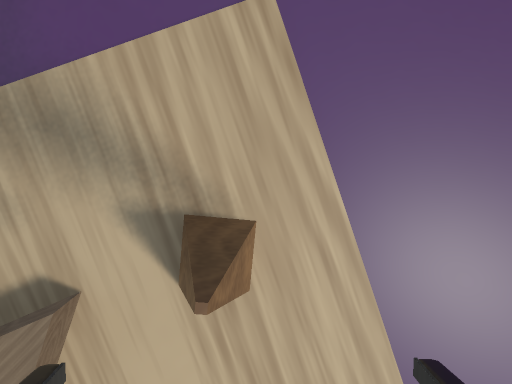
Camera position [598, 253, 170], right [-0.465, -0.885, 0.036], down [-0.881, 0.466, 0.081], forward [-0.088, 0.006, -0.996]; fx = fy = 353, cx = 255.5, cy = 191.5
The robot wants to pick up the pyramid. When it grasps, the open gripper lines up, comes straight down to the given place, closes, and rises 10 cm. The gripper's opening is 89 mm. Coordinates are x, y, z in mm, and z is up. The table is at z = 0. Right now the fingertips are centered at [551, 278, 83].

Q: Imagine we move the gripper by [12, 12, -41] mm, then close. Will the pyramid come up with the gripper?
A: Yes.
